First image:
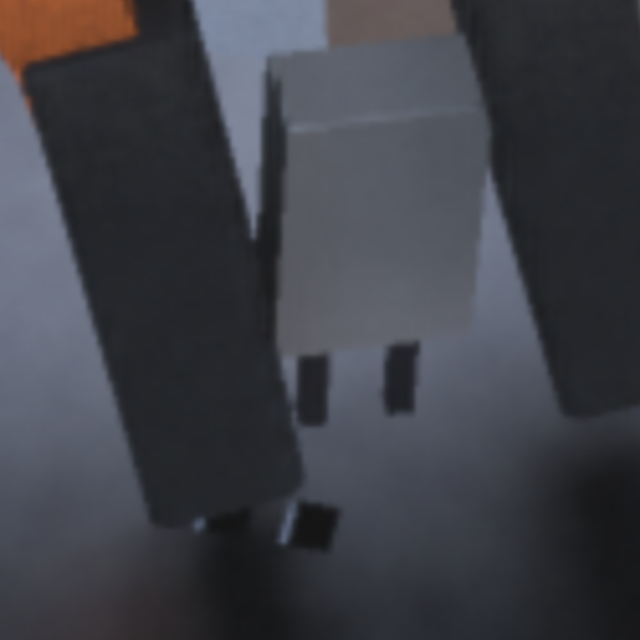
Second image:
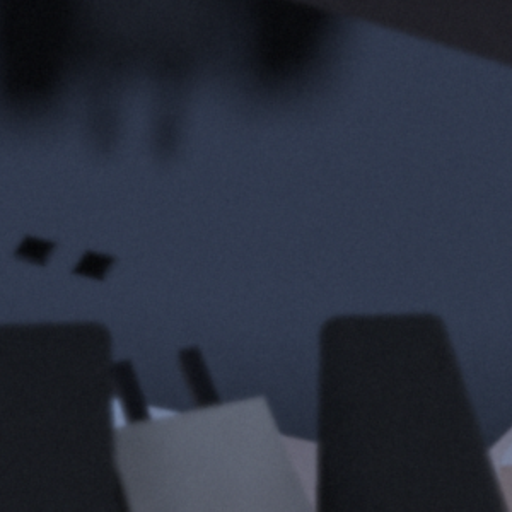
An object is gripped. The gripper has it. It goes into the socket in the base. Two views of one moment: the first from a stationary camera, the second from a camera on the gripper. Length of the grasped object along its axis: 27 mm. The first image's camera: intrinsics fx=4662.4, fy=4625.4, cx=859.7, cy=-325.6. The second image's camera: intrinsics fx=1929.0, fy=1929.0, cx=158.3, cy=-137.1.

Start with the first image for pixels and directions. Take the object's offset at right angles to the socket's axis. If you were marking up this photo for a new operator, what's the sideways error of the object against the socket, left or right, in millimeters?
Right, 5.9 mm
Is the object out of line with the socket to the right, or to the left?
right
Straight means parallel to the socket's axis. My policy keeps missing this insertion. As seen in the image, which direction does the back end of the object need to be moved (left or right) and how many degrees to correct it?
Left, 9.0 degrees
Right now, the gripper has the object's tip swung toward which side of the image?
Left
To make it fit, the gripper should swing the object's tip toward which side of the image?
Right
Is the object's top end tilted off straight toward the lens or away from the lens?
Away from the lens, 13.1 degrees.
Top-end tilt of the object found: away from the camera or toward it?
The top end is tilted 13.1° away from the camera.
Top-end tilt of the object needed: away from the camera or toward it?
The top end needs tilting 13.1° toward the camera.
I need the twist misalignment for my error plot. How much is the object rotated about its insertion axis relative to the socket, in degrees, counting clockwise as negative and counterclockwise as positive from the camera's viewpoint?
26.1°
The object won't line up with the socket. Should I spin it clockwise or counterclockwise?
Spin it 26.1° clockwise.
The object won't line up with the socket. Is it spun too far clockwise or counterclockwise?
It's spun 26.1° too far counterclockwise.
